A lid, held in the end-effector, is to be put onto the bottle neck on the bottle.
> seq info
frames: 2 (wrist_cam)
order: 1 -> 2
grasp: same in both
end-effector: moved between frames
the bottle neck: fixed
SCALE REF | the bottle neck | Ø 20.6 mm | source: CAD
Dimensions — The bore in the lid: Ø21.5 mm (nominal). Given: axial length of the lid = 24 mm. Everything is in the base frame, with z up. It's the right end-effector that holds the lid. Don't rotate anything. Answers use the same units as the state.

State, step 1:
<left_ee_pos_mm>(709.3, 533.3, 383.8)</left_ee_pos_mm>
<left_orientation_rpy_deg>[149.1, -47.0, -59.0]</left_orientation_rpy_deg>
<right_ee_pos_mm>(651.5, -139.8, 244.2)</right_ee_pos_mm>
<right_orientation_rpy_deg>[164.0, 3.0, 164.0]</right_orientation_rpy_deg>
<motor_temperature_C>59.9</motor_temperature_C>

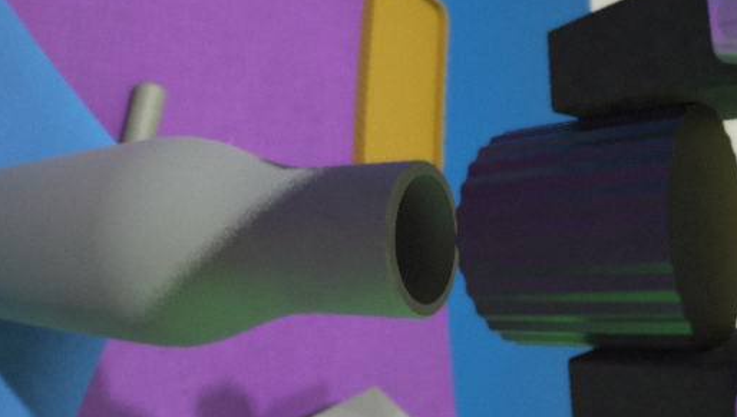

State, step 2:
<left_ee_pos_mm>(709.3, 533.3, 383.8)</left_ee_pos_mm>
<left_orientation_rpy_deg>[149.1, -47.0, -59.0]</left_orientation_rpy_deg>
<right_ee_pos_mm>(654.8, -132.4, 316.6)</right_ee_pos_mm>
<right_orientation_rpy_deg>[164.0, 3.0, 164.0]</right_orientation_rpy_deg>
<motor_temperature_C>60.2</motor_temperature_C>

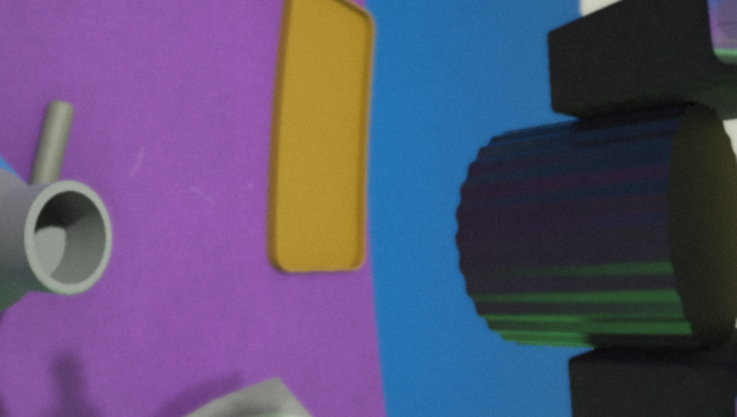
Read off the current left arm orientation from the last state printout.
[149.1, -47.0, -59.0]
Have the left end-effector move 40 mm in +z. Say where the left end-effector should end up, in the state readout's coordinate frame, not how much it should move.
(709.3, 533.3, 423.8)
